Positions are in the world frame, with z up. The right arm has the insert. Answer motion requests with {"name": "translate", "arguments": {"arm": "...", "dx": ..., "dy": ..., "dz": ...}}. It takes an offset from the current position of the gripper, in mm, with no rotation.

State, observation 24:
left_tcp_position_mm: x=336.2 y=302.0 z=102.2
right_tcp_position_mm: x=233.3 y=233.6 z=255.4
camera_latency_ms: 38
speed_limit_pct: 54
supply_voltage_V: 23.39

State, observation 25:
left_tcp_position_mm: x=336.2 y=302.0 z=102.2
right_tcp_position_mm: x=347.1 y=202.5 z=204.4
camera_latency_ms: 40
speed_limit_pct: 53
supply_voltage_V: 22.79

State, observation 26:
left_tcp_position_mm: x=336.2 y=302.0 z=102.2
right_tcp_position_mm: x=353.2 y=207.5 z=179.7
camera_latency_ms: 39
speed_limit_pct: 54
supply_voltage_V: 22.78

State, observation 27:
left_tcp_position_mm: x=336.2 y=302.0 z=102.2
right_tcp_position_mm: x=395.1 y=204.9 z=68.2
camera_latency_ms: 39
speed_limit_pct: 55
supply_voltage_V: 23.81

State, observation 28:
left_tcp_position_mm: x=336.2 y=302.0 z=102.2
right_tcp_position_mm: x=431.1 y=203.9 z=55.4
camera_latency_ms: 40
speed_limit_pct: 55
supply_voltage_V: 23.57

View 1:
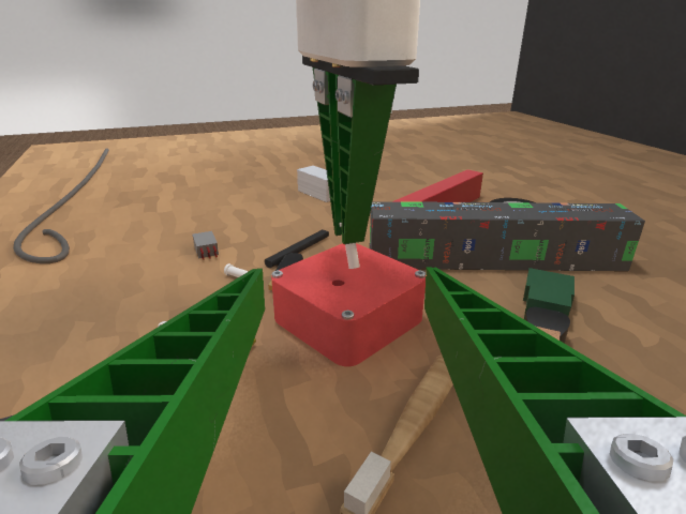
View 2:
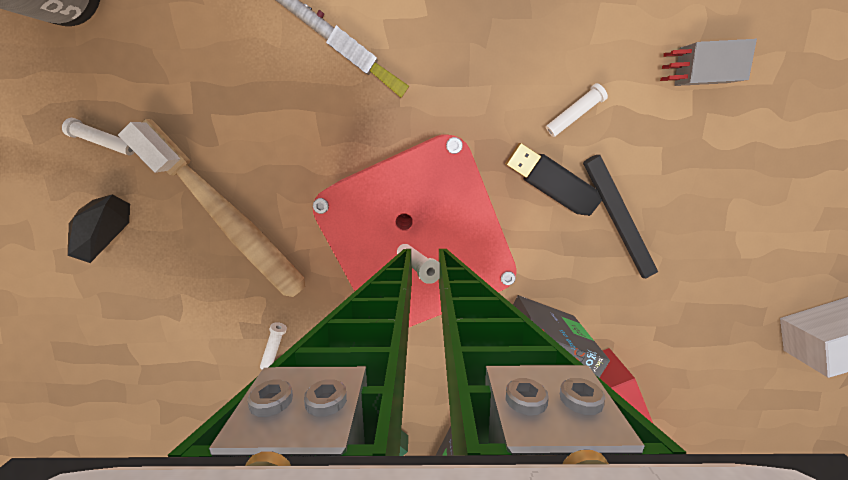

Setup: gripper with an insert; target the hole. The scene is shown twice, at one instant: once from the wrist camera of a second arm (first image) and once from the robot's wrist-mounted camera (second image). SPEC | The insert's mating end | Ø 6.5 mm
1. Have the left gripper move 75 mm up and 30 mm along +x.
{"name": "translate", "arguments": {"arm": "left", "dx": 30.0, "dy": 0.0, "dz": 75.0}}
